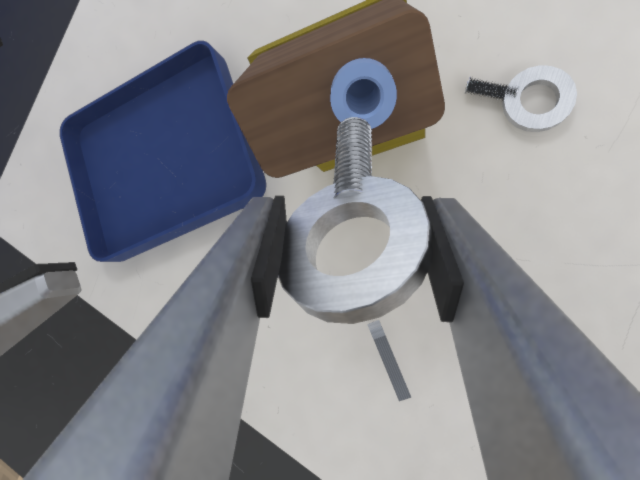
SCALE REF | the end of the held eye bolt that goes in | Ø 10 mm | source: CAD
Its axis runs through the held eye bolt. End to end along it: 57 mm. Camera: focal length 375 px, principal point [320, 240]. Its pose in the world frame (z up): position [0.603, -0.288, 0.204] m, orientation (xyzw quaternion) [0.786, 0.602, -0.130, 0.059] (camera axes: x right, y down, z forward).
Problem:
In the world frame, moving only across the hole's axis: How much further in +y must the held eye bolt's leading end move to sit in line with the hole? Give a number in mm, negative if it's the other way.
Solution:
4.6
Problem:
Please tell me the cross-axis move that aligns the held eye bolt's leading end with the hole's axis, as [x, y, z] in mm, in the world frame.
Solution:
[-3.0, 4.6, 2.7]
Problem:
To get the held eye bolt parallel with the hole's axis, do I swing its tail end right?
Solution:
yes
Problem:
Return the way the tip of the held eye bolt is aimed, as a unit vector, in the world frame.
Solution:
[-0.85, 0.15, -0.51]
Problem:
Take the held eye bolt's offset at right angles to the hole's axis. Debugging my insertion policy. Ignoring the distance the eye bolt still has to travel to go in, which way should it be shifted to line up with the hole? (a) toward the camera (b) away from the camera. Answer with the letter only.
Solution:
a
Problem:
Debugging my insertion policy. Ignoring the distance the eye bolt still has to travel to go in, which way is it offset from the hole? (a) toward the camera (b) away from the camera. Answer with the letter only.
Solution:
b
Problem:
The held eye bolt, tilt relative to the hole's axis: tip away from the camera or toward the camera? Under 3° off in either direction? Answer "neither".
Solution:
toward
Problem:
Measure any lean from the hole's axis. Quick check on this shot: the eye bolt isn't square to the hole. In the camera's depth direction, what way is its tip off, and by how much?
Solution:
Toward the camera, 18°
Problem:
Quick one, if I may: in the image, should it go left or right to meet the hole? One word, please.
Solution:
right
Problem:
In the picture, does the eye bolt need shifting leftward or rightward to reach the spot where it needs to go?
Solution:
It needs shifting rightward.
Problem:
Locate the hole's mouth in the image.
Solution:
[363, 98]
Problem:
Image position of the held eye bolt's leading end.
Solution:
[354, 130]
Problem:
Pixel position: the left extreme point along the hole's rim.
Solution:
[346, 101]
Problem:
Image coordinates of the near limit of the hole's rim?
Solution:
[361, 80]
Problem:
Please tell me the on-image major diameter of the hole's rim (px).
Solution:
36 px
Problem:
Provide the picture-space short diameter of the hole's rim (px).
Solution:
34 px
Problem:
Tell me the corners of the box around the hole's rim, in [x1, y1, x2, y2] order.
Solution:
[345, 79, 380, 115]
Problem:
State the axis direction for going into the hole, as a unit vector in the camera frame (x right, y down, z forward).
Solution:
[0.04, -0.59, 0.80]
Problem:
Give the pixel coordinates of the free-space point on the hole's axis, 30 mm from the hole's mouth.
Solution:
[369, 134]
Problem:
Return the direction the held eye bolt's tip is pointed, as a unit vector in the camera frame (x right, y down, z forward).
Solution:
[0.07, -0.82, 0.57]
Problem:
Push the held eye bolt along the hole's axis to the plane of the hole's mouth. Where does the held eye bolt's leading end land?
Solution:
[353, 115]
